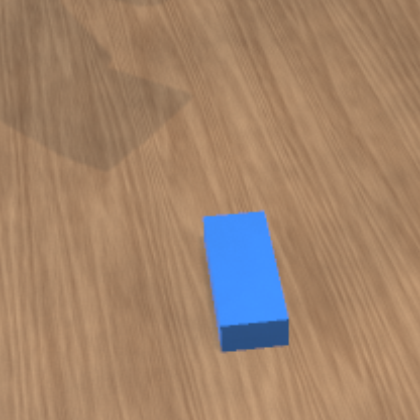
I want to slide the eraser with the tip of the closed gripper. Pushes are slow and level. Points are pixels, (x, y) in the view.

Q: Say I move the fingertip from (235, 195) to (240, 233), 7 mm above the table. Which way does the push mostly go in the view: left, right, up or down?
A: down

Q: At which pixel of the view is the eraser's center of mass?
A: (244, 278)

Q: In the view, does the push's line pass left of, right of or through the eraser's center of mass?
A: Through it

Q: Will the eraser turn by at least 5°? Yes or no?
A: No
